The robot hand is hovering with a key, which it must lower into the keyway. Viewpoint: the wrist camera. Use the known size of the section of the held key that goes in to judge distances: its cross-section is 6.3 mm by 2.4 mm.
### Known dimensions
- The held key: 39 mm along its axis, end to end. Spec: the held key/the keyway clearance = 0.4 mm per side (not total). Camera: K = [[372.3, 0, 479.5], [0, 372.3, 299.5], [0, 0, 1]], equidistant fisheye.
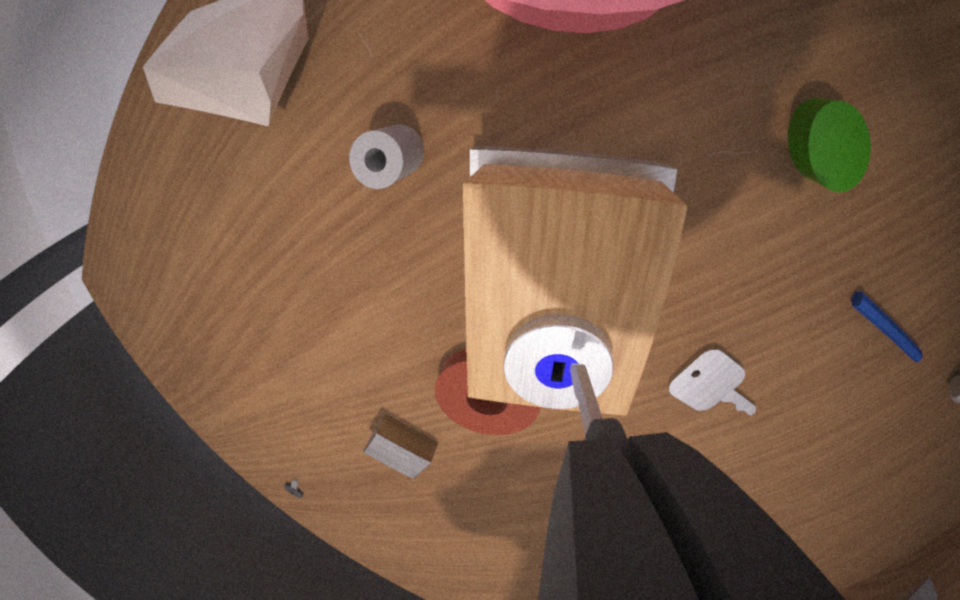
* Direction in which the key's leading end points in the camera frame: [0.00, -0.52, 0.86]
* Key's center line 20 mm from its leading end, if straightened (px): (574,432)
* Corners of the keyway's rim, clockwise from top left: (553,360), (566,362), (562,382), (550,381)

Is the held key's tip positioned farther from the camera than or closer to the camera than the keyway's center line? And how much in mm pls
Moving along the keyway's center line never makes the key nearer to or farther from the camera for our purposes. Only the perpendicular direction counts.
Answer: Closer, 6.2 mm

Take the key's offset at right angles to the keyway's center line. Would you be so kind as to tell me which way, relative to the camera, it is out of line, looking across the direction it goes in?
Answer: Toward the camera
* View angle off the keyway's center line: 42°

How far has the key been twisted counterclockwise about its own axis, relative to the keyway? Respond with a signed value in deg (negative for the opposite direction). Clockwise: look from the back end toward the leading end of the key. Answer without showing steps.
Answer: 0

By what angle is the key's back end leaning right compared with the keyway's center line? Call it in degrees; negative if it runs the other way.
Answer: 12

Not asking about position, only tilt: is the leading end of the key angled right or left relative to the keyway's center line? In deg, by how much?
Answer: Left, 12°
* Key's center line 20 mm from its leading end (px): (594,432)
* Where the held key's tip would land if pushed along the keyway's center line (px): (575,353)
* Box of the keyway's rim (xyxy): [550, 360, 566, 382]

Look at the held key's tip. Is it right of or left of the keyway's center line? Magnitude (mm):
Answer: Right, 4.3 mm
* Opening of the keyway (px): (558,371)
